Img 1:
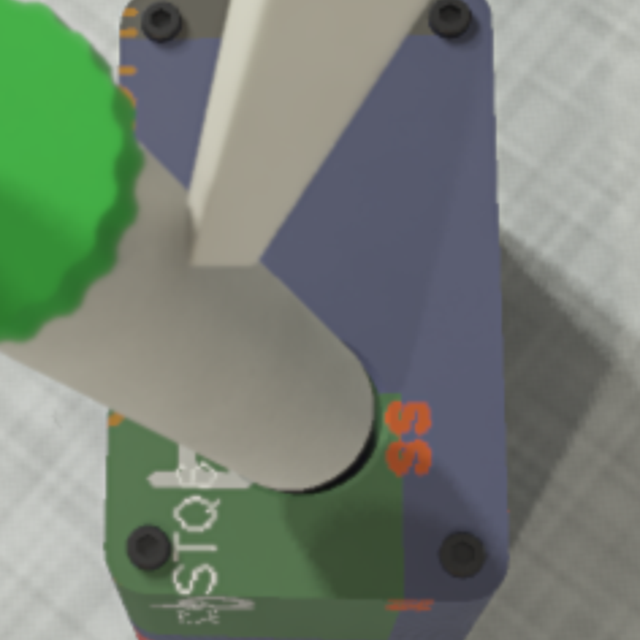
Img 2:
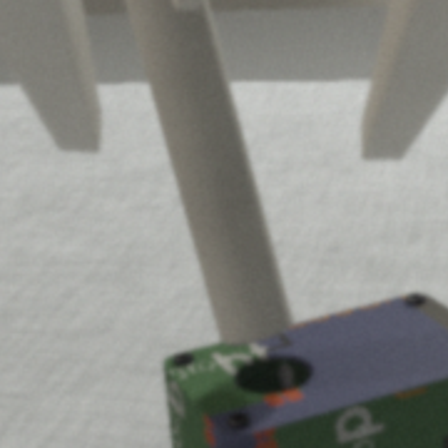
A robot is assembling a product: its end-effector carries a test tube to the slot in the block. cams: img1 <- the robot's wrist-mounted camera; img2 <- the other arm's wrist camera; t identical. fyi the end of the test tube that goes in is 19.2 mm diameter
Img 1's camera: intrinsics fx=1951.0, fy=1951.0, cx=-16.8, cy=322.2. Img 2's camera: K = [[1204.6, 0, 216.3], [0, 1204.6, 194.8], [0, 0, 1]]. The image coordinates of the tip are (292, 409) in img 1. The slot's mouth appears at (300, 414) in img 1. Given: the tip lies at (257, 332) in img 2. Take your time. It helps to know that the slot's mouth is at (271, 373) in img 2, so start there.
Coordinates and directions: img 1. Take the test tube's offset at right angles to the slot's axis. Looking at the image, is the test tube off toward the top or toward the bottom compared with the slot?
It's off toward the bottom of the image.
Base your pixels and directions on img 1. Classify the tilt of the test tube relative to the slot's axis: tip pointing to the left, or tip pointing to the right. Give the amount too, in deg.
13° right
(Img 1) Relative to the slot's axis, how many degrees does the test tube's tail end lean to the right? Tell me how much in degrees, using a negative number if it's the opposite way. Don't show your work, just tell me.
-13
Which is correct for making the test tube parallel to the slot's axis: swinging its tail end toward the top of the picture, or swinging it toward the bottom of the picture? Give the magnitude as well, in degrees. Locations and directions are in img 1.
6° up
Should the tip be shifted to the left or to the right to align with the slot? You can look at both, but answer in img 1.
right
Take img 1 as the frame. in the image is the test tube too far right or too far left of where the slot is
too far left
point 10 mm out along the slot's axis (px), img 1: (302, 392)
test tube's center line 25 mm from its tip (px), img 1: (243, 374)
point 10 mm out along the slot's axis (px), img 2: (269, 337)
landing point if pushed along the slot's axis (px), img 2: (260, 373)
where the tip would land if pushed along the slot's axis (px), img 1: (290, 433)
